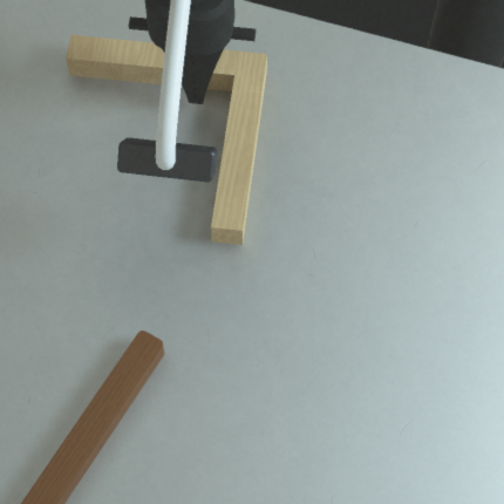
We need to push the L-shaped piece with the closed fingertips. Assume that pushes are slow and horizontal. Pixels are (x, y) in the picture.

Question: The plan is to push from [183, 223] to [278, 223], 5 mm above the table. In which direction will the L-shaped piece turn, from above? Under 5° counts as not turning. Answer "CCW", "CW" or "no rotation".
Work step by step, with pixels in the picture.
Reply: In the picture, it goes mostly right.
The center of mass is at [199, 107]. Projected to the push's height, it's at [199, 112].
The push's line passes below the center of mass.
Pushing right, below the center of mass, turns it counterclockwise.
Answer: CCW
